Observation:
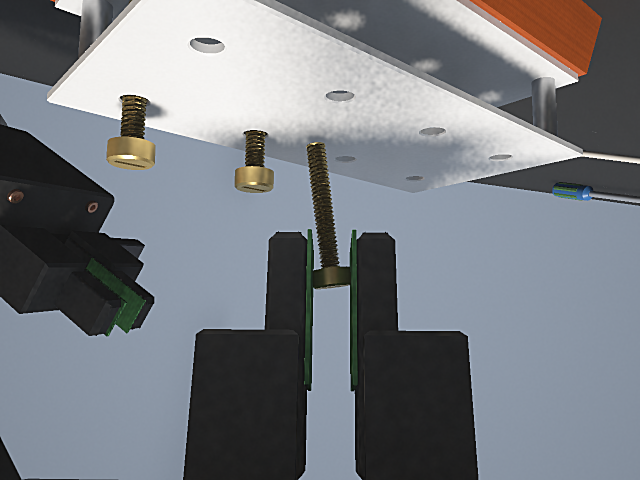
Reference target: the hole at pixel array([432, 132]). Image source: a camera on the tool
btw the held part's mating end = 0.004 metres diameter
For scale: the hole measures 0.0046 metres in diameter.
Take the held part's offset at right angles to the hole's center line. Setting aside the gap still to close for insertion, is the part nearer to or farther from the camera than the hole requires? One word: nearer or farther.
farther

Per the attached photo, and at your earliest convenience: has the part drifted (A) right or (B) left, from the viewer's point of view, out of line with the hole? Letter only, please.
B

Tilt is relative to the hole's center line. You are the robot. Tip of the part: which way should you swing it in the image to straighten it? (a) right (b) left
a

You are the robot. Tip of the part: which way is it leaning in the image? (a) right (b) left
b
